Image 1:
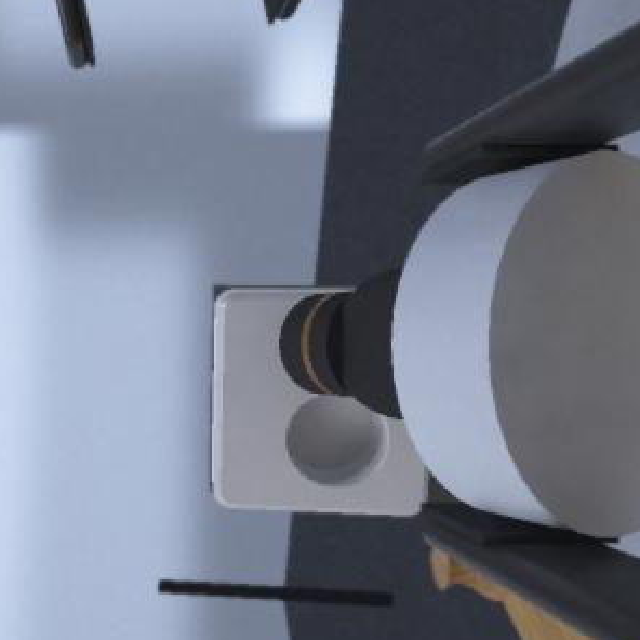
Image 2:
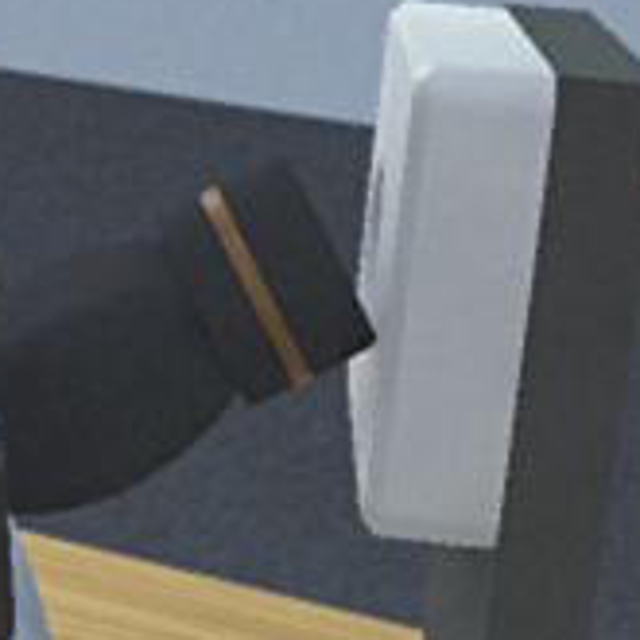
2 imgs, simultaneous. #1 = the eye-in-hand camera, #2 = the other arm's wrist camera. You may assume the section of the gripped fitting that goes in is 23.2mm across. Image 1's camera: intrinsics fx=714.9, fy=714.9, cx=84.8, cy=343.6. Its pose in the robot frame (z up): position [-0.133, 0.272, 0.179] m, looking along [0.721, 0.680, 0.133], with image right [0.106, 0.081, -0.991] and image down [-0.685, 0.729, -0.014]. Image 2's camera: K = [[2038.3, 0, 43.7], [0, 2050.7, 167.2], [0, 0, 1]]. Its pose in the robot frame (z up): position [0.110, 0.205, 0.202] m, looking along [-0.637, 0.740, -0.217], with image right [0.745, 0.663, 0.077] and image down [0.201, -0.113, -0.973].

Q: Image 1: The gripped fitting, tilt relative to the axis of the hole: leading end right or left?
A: left
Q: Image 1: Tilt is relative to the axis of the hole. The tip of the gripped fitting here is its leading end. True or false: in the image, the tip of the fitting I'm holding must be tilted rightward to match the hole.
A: True
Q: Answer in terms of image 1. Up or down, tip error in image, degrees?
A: Down 7.6°
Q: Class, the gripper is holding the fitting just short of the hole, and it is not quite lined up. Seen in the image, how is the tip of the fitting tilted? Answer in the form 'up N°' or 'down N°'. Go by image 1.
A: down 7.6°
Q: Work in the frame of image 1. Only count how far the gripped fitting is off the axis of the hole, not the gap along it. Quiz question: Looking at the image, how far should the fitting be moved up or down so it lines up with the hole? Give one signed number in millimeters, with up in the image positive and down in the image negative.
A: -24.4 mm
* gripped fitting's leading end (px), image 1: (317, 344)
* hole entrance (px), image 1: (337, 439)
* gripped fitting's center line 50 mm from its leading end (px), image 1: (523, 344)
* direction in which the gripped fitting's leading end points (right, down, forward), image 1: [-0.41, 0.00, 0.91]
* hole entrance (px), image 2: (370, 258)
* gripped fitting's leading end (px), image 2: (330, 248)
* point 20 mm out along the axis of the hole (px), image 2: (206, 241)
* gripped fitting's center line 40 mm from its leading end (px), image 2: (6, 411)
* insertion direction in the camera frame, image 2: [0.99, 0.10, -0.10]
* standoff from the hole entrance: 6.1 mm
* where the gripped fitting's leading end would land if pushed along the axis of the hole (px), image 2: (386, 254)
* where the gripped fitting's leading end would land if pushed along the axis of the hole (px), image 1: (312, 340)
